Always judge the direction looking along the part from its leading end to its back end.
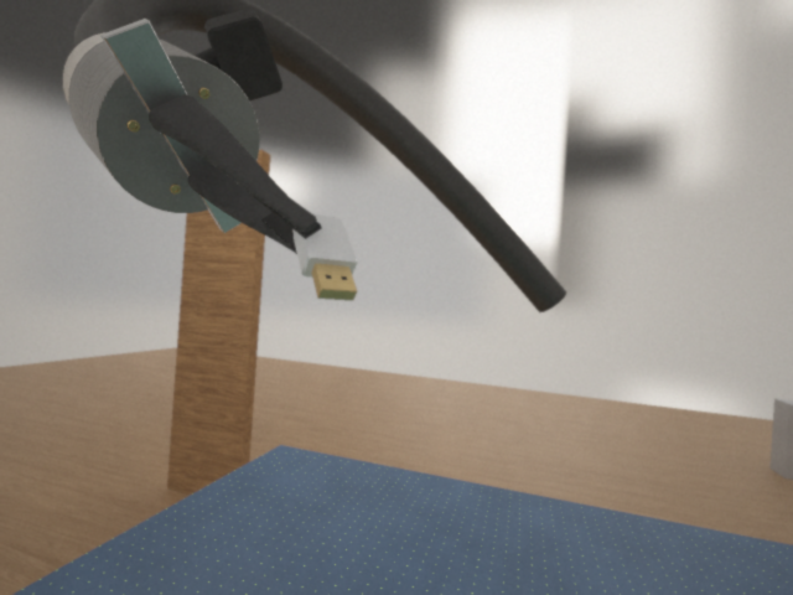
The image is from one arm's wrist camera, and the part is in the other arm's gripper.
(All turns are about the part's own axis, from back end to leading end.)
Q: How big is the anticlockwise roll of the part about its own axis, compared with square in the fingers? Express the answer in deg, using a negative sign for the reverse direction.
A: -32
